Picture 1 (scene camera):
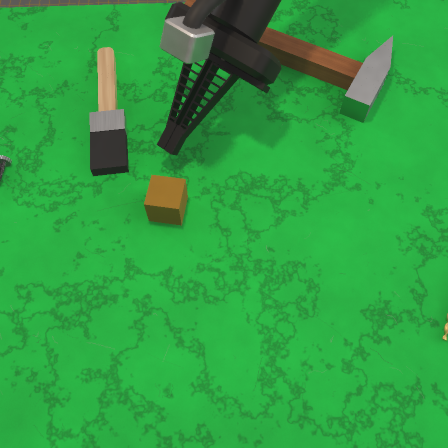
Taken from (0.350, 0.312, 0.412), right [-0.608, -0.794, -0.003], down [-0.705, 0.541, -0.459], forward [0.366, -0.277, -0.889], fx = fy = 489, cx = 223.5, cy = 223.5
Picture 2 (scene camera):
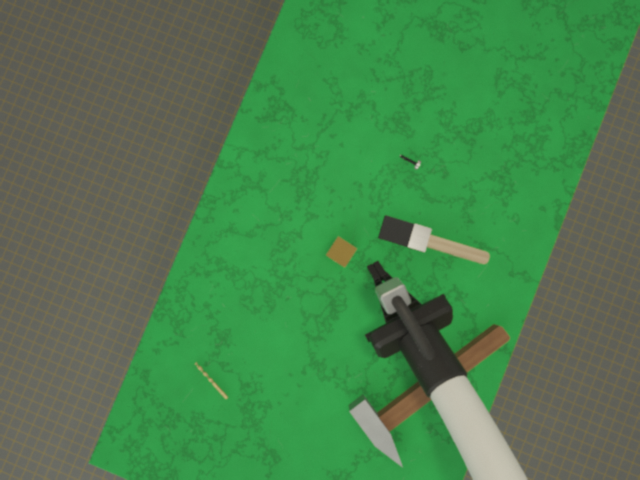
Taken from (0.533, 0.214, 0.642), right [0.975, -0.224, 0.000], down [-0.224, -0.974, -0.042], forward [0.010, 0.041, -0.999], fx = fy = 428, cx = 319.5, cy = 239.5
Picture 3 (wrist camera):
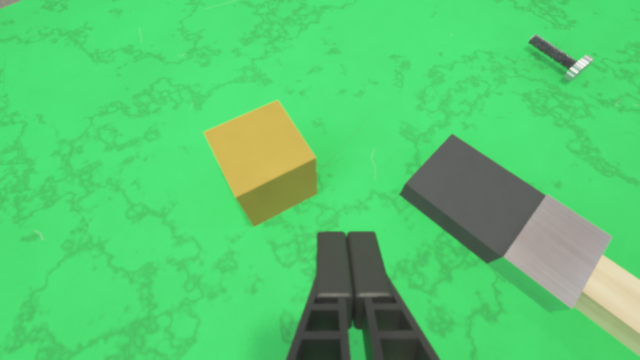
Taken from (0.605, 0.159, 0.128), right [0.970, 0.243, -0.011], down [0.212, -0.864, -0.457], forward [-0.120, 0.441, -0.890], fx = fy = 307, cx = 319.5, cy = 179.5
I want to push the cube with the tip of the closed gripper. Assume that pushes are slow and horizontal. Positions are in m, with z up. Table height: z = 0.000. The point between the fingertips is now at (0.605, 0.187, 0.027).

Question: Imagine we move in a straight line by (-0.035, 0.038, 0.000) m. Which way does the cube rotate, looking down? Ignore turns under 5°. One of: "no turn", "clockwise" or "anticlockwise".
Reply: anticlockwise

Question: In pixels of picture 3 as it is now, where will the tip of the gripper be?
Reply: (280, 134)
